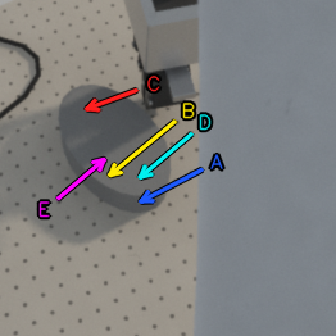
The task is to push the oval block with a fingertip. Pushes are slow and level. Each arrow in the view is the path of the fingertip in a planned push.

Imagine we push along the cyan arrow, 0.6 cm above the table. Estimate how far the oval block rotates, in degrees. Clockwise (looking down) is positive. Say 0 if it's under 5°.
30
